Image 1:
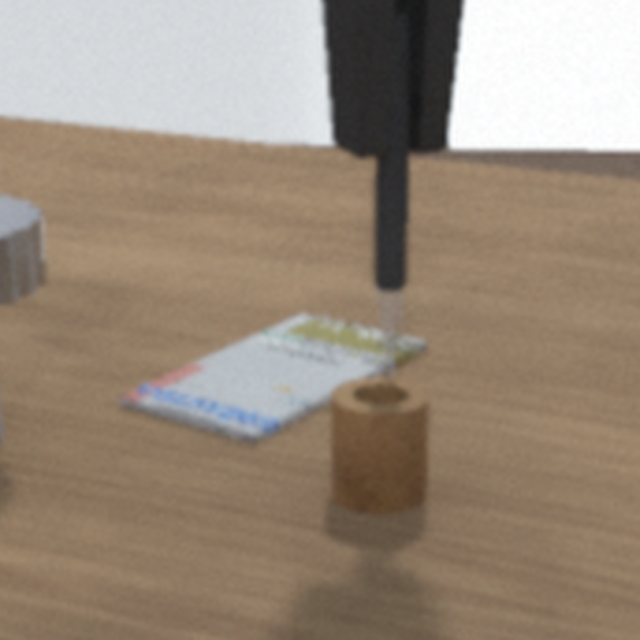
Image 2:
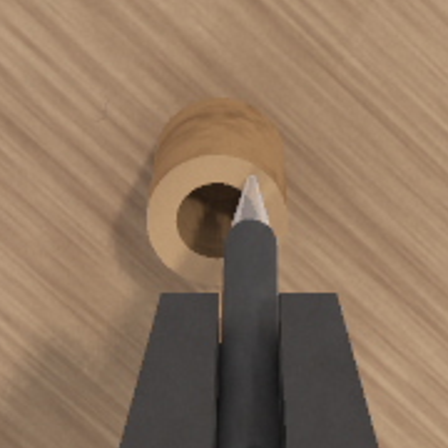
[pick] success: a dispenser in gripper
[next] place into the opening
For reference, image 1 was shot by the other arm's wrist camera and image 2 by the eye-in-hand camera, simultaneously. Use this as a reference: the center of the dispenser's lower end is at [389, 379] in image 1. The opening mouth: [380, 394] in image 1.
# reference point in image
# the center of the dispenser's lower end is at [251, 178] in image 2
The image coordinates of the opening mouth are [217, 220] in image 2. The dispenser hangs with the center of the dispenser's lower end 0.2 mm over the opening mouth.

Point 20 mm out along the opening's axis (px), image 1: [382, 289]
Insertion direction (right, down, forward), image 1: [-0.01, 0.91, 0.42]
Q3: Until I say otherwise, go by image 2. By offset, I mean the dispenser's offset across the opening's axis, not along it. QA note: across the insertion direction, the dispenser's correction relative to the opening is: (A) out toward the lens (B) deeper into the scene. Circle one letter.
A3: B
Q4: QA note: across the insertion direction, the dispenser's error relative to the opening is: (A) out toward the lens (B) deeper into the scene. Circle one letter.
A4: A
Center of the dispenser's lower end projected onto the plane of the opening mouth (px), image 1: [389, 380]
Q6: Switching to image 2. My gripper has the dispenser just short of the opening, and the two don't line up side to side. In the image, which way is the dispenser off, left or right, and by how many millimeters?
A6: Right, 4.3 mm
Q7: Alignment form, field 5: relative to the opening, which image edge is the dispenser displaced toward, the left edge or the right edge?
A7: Right edge
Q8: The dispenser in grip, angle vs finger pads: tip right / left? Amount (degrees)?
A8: 0°
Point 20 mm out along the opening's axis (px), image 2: [213, 296]
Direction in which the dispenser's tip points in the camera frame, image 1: [0.00, 0.91, 0.42]
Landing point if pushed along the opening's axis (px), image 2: [251, 177]
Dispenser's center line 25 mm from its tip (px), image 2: [250, 268]
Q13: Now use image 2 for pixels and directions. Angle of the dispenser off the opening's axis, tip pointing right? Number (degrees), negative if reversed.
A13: 0
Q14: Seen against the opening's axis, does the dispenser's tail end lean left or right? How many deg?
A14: 0°
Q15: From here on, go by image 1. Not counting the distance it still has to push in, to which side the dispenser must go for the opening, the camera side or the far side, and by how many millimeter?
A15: To the camera side, 7.2 mm.
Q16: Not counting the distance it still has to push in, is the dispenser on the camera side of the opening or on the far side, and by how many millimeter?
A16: On the far side, 7.2 mm.
